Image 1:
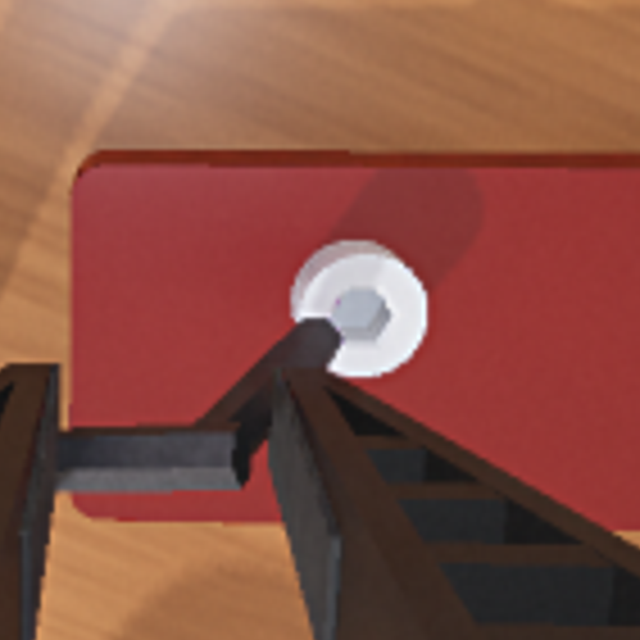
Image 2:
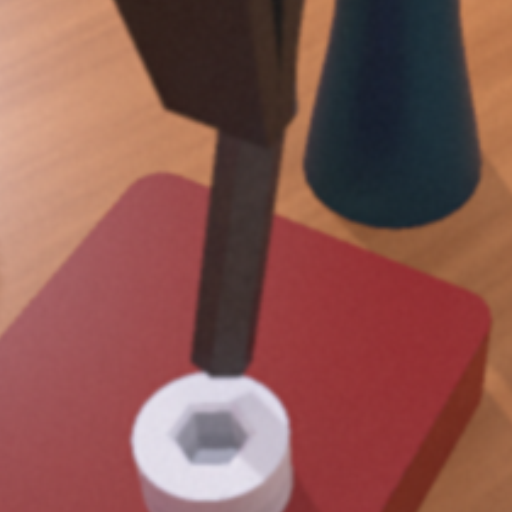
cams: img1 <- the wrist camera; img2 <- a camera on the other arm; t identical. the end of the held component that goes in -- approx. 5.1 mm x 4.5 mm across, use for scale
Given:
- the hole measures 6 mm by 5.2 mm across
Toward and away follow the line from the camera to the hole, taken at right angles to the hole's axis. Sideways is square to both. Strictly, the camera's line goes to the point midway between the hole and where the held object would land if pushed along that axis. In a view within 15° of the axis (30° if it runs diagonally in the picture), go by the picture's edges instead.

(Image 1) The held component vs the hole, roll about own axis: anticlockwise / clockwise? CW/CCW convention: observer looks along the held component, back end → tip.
anticlockwise

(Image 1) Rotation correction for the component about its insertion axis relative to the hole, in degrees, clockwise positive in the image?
+10

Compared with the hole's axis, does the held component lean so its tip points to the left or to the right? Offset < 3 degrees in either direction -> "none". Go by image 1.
right

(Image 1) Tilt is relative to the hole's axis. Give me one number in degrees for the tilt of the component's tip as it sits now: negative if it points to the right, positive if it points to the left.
-18°
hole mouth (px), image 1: x=363, y=316
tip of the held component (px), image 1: x=318, y=339
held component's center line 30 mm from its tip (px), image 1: x=228, y=435
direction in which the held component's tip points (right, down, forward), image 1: [0.40, -0.28, 0.87]
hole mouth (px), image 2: x=211, y=434
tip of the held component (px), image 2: x=221, y=364
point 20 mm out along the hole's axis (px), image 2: x=188, y=273
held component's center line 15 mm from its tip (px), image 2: x=242, y=203
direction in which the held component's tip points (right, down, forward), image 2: [-0.19, 0.81, 0.55]
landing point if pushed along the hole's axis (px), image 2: x=223, y=385
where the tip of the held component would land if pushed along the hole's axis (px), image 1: x=314, y=331

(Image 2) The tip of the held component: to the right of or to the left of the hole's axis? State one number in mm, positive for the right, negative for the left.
1

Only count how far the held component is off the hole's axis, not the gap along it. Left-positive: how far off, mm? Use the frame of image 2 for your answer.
-1 mm

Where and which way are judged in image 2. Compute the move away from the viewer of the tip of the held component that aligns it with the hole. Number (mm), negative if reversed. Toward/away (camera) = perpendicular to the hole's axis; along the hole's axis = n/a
-5

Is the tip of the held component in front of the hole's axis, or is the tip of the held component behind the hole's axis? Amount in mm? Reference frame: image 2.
behind, 5 mm
